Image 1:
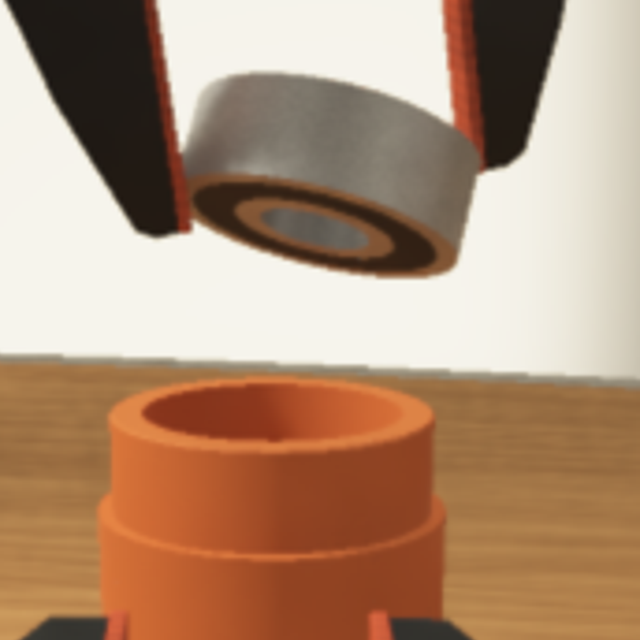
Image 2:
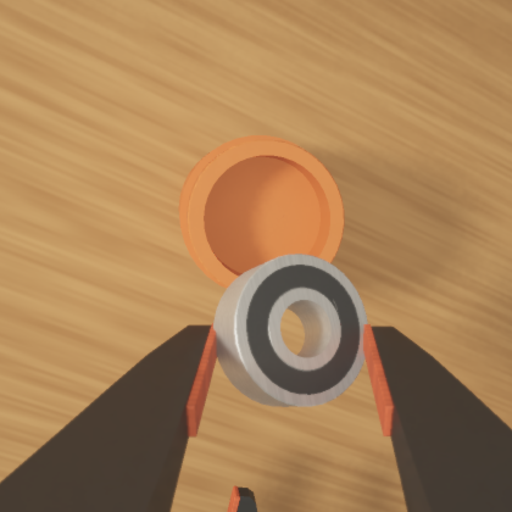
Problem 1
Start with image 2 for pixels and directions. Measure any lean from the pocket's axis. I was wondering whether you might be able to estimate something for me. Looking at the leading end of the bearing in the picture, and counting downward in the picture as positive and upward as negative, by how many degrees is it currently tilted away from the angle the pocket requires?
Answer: +18°
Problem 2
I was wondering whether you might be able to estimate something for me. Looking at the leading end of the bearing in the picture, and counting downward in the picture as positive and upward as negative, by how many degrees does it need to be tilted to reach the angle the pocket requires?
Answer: -18°
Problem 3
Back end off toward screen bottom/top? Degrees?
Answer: Toward screen top, 18°
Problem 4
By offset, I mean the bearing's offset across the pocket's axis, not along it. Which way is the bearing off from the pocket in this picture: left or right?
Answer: left
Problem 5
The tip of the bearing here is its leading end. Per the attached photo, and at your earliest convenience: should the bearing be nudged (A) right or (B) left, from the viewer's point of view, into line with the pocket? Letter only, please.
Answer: A
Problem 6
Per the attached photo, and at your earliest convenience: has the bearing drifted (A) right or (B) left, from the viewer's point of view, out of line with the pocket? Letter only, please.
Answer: B
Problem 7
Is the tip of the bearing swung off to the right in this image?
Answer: No.
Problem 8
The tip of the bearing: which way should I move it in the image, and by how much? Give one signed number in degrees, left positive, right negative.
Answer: -18°
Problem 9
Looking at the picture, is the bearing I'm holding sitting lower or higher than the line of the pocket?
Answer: lower
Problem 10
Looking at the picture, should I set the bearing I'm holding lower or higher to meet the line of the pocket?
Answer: higher
